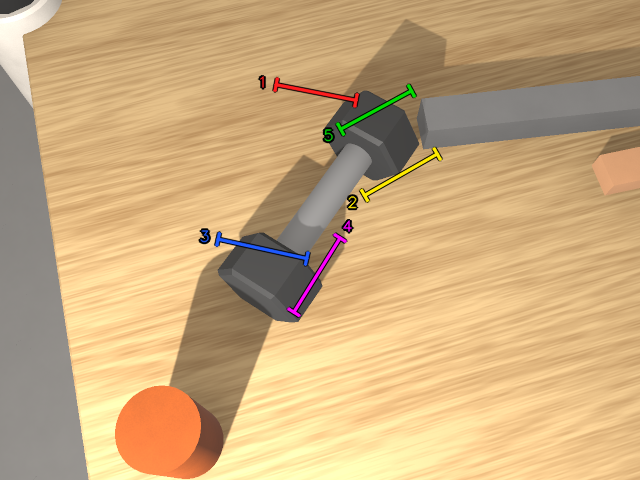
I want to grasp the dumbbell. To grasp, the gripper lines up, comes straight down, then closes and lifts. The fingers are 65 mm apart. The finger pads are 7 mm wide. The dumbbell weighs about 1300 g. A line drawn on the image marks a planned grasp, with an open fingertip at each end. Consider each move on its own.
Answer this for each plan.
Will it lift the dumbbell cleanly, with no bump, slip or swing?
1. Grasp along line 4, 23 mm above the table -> No
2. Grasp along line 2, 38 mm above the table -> No
